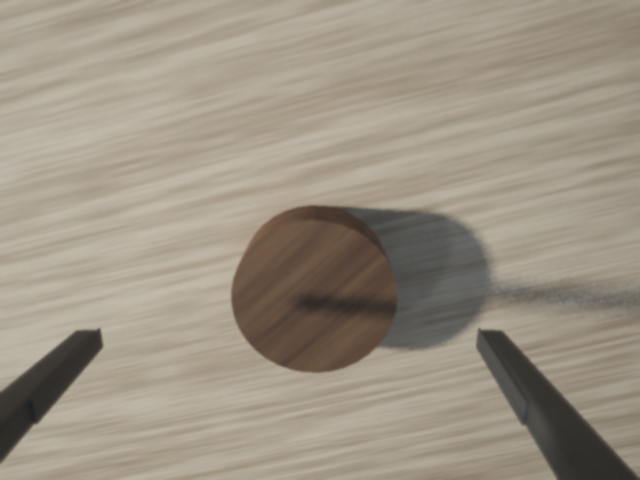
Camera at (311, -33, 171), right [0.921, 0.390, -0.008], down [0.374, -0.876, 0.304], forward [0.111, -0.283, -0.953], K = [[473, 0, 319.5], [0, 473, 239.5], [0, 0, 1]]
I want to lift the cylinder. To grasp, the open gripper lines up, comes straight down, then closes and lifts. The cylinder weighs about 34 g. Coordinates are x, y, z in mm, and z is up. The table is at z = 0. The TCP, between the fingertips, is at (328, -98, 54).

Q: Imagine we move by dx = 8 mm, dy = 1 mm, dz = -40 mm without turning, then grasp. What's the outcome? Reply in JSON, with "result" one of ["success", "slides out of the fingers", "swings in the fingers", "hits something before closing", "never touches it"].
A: {"result": "success"}
